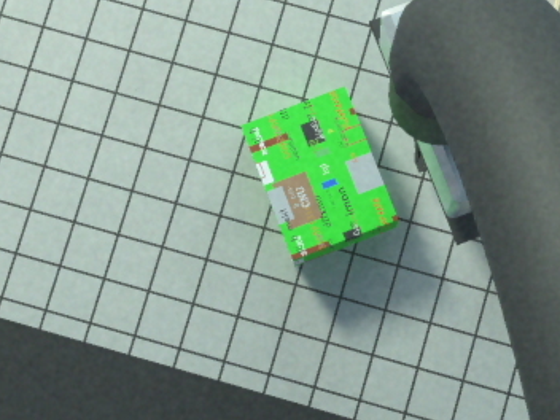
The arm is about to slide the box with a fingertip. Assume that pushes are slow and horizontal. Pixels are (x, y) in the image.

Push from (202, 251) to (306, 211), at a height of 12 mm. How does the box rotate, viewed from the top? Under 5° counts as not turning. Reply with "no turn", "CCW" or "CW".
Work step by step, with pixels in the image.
In the image, it goes mostly right.
The center of mass is at (319, 176).
The push's line passes below the center of mass.
Pushing right, below the center of mass, turns it counterclockwise.
Answer: CCW
